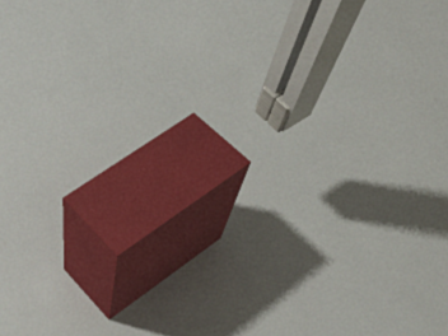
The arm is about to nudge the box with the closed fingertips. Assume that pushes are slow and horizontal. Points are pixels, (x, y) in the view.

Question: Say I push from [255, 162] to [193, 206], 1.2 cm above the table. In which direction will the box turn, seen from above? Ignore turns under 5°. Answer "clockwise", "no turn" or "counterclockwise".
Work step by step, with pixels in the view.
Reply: In the view, it goes mostly left.
The center of mass is at [149, 220]. Projected to the push's height, it's at [145, 240].
The push's line passes through the center of mass.
Pushing left, through the center of mass, slides it with almost no turn.
Answer: no turn
